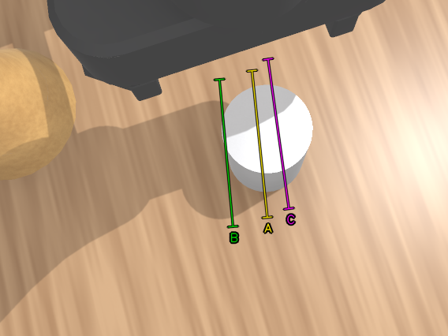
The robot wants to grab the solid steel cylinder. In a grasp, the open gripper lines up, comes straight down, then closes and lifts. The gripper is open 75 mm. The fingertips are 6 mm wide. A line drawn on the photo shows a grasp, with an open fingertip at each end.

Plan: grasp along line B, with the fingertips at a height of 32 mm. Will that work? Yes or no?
No
